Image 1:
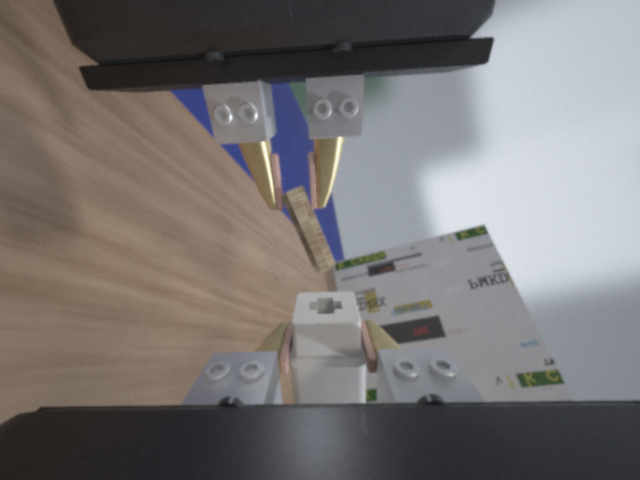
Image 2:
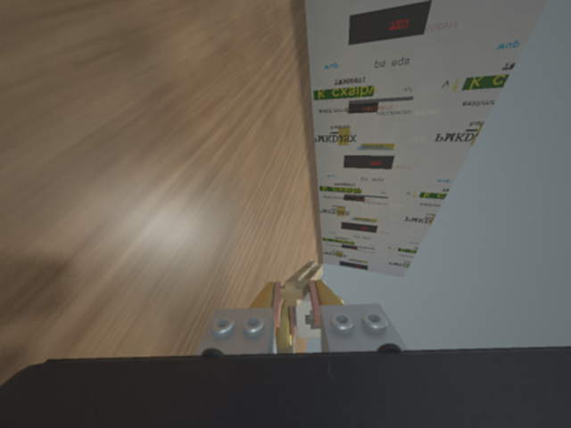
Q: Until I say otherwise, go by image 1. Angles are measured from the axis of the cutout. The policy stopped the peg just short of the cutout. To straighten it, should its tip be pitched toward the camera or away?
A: Its tip should be pitched toward the camera.
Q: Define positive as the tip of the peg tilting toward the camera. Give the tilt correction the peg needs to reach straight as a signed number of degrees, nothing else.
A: 2
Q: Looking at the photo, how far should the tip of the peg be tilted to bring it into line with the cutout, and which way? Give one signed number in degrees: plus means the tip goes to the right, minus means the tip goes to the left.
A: -20°
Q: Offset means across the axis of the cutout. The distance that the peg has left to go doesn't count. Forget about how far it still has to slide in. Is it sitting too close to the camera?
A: No
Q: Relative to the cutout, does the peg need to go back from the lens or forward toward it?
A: Forward toward the lens, 28.7 mm.
